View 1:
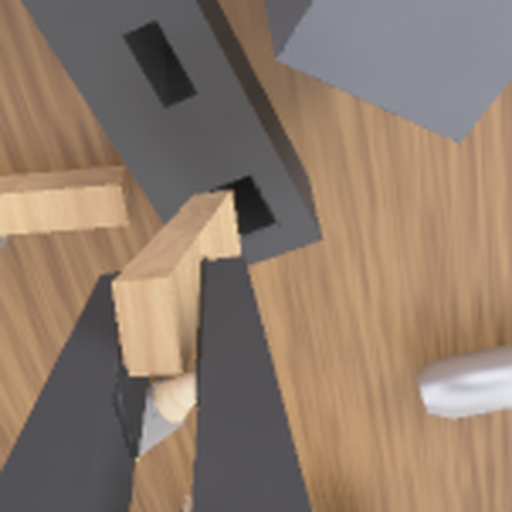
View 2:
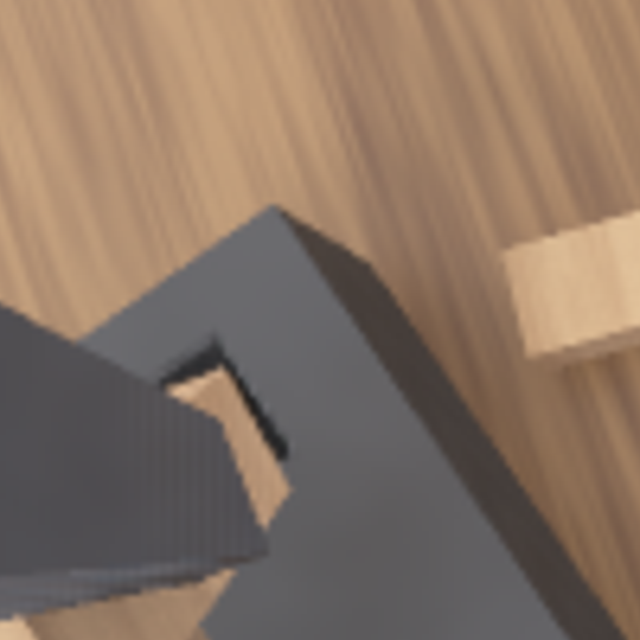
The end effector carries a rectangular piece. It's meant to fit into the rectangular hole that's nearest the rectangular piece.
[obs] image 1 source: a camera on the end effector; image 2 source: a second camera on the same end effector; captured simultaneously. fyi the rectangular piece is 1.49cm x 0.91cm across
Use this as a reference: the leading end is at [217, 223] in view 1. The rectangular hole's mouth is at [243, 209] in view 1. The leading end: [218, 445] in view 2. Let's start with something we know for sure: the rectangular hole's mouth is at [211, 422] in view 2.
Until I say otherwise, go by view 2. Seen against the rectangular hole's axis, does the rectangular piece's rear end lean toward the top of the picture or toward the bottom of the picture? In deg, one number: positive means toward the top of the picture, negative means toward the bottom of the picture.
-18
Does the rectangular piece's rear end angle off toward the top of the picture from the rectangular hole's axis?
no
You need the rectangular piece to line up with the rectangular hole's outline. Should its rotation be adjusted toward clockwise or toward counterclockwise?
It should be adjusted toward counterclockwise.
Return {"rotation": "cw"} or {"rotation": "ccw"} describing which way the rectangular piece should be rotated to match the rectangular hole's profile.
{"rotation": "ccw"}
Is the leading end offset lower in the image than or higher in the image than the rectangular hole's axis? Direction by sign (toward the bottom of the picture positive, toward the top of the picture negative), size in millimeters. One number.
2.3
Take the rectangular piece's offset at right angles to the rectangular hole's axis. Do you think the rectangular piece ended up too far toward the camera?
Yes
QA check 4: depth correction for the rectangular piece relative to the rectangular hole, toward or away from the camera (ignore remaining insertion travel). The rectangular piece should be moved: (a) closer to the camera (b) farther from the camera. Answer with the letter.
b
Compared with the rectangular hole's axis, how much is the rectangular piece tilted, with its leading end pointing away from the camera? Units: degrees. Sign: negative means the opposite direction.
21
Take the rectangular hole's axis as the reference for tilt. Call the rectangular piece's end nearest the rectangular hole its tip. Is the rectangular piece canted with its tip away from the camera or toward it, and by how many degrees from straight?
Tip away from the camera, 21°
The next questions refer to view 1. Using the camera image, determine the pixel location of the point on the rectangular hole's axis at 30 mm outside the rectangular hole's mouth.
[250, 295]
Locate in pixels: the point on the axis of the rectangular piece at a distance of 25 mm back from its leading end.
[197, 253]
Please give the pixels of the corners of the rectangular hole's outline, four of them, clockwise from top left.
[209, 192], [250, 177], [276, 225], [237, 240]
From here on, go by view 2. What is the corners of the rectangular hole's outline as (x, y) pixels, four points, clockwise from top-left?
[136, 392], [212, 338], [288, 453], [211, 507]
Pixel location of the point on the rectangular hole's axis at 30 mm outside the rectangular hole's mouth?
[46, 377]
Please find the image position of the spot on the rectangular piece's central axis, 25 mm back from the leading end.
[153, 513]
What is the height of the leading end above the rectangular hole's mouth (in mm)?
12.4
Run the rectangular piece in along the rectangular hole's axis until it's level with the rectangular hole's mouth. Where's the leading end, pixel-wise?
[274, 459]
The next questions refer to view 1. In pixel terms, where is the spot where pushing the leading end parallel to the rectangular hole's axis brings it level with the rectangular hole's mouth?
[216, 191]
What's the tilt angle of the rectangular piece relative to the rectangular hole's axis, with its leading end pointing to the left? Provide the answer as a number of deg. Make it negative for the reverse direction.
-9
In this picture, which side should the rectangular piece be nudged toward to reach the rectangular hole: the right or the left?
It should be nudged toward the right.
